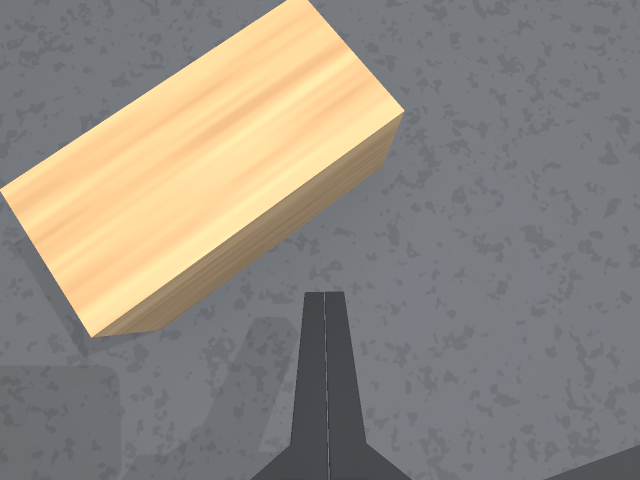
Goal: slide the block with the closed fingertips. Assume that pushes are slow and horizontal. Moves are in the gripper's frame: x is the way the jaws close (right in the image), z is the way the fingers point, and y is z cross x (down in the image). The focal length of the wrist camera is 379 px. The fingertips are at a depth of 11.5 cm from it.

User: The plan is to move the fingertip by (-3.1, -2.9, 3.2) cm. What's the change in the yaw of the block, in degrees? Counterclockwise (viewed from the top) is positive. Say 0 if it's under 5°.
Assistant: 0

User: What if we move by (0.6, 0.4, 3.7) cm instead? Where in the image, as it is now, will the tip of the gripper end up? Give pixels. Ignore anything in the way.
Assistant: (338, 241)

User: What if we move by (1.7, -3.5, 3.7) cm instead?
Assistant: (373, 146)
